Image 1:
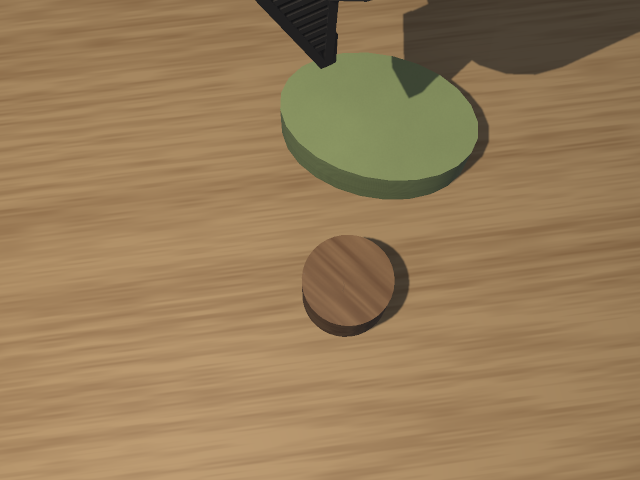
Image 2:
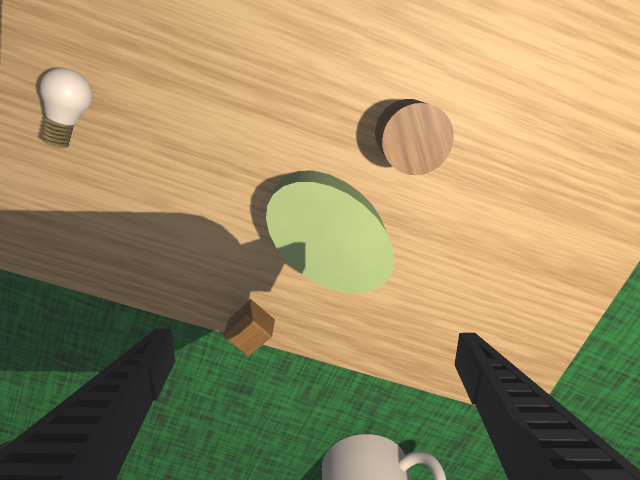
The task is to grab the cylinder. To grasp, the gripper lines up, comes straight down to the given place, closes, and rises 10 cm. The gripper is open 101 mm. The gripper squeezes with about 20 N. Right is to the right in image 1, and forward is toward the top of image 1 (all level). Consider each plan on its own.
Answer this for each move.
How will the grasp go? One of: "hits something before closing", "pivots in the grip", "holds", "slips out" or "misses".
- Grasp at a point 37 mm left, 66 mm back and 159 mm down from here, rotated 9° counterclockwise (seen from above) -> holds
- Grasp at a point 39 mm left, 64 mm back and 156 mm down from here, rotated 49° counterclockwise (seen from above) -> hits something before closing
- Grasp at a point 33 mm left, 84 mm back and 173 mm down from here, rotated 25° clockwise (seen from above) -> holds
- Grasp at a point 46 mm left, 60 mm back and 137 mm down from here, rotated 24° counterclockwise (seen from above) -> misses
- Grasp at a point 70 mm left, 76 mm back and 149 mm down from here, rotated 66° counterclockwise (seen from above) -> misses
